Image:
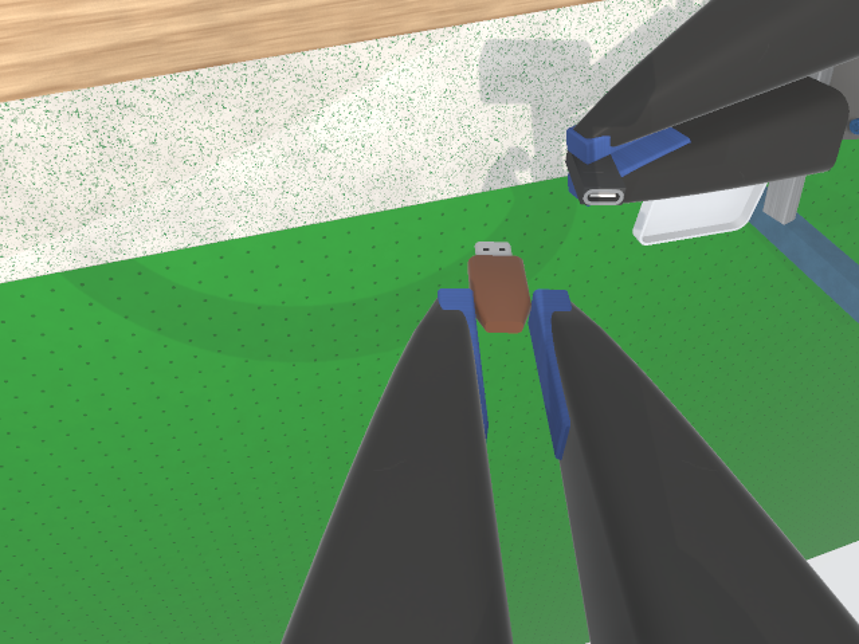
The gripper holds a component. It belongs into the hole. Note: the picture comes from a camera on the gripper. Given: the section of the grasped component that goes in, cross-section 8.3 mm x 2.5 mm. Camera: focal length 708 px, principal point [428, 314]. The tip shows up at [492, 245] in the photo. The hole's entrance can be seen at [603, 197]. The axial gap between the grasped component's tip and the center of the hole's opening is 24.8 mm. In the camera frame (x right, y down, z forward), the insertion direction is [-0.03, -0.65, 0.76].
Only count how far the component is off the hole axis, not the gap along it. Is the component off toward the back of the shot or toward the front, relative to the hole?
Toward the front
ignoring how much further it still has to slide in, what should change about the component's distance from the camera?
make it farther
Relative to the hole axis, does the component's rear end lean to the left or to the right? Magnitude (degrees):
Left, 0.8 degrees
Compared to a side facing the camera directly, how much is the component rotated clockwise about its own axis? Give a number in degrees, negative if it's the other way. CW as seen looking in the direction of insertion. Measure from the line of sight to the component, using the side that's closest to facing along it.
+12.1
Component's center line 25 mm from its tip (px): [502, 316]
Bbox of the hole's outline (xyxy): [587, 192, 619, 201]
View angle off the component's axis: 35.8 degrees
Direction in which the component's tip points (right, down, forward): [-0.02, -0.65, 0.76]
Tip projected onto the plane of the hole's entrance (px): [483, 190]
